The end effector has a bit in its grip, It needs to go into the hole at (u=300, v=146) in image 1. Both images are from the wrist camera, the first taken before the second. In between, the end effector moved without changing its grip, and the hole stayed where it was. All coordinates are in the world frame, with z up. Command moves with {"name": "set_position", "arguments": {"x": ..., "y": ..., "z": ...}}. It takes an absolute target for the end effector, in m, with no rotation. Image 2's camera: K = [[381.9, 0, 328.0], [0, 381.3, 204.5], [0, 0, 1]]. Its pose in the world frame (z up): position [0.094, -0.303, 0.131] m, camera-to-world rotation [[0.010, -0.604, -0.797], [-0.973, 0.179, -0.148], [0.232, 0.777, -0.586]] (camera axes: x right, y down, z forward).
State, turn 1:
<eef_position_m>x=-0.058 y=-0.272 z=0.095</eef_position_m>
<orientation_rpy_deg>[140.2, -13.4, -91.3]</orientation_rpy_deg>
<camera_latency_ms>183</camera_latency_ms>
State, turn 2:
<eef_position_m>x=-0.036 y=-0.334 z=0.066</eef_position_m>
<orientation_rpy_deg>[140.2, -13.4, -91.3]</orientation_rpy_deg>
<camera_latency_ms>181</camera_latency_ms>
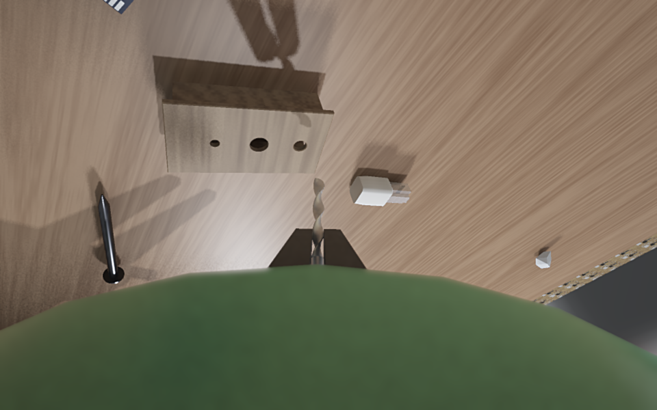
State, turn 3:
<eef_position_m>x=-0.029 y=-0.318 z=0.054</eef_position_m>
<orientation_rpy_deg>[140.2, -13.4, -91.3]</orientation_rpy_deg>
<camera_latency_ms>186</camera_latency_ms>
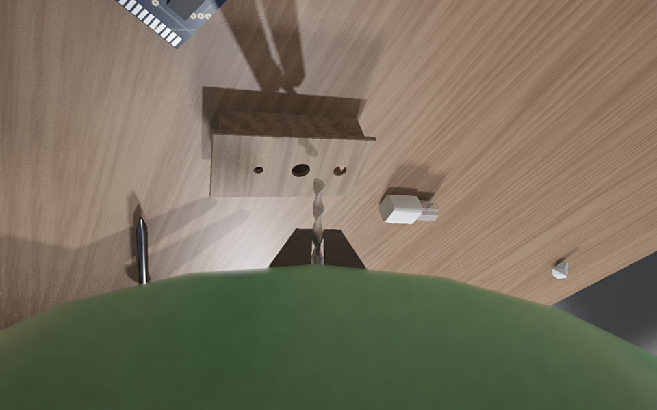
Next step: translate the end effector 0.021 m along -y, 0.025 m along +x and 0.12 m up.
{"name": "set_position", "arguments": {"x": -0.004, "y": -0.339, "z": 0.174}}
